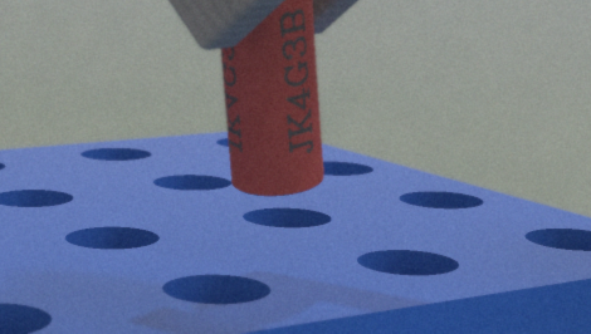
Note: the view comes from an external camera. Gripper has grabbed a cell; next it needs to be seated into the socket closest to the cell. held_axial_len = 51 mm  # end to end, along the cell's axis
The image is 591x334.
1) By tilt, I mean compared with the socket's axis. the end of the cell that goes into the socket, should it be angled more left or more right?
left

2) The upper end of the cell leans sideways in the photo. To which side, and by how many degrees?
Left, 5°

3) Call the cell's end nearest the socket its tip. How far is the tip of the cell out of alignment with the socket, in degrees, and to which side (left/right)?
5 degrees, right

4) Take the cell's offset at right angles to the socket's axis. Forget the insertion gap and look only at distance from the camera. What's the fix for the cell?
Move it away from the camera.

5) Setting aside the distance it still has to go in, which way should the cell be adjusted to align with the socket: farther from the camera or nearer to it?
Farther

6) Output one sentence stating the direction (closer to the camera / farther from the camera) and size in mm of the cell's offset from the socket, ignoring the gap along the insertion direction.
The cell is 2.5 mm closer to the camera.

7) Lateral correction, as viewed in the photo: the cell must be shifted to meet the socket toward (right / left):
Left

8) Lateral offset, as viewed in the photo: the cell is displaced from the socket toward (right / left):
Right

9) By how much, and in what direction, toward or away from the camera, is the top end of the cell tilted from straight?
9° toward the camera

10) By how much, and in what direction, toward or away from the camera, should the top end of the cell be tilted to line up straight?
9° away from the camera
